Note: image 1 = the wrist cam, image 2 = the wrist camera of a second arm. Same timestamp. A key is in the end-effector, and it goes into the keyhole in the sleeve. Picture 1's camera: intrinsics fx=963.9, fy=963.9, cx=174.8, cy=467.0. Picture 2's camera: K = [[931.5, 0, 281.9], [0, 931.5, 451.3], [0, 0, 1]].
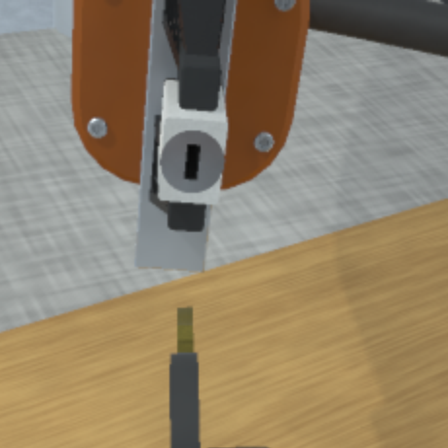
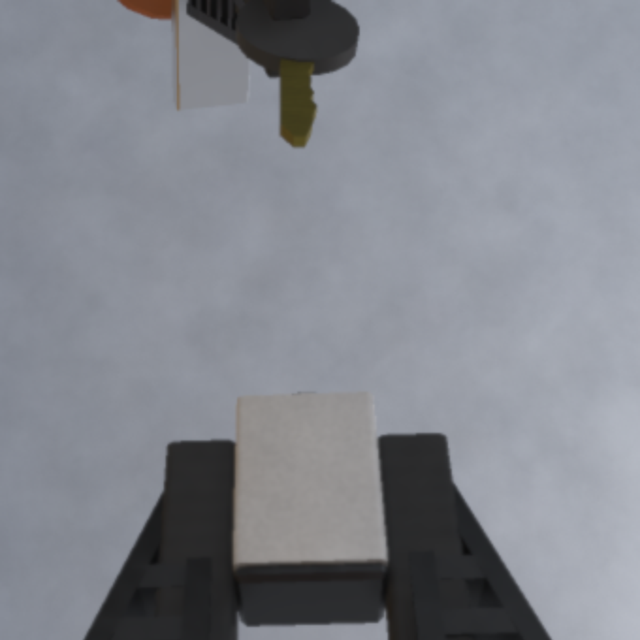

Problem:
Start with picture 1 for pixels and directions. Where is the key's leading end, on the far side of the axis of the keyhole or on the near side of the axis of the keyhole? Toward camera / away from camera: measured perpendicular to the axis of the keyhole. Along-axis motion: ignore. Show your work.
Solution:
Picture 1: tip at (185,313), keyhole at (192,162)
Picture 2: tip at (299,142), keyhole at (305,424)
Let g be the gap along the axis, d the offset away from picture 1's camera, and s the offset to the right in picture 1
s ≈ -2.4 mm
In picture 1 it looks 20.9 mm out along the axis: 0.36 g + 0.93 d + 0.02 s = 20.9
In picture 2 it looks 46.5 mm out along the axis: 0.8 g + 0.09 d + 0.59 s = 46.5
Solving: g = 60.0 mm, d = -0.7 mm
=> Near side
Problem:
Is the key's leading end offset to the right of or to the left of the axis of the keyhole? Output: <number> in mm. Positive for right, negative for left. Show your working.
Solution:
Tip at (185,313), keyhole at (192,162)
Gap along the axis ≈ 60.0 mm
Pushed straight in, it lands at (179,158)
Its miss has a component of 12.3 px left
Scale that way ≈ 5.14 px/mm
Offset = 12.3 / 5.14 = 2.4 mm
=> -2.4
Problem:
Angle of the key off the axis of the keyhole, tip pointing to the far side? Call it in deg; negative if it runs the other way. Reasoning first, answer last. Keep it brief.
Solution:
If it were straight, the key would be seen about 30° from end-on
It's seen about 29° from end-on
Its rear end leans 30 - 29 = 1° to the near side, so its tip points to the far side
=> 1
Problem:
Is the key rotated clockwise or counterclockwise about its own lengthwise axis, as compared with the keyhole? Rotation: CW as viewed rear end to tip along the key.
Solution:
Counterclockwise
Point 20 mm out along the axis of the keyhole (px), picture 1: (194,204)
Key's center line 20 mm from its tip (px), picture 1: (186,389)
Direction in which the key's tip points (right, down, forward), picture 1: [0.00, -0.62, 0.79]
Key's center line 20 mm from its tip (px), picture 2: (298,73)
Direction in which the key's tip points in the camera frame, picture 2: [0.00, 0.81, -0.59]
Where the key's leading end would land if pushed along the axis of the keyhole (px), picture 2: (309,435)
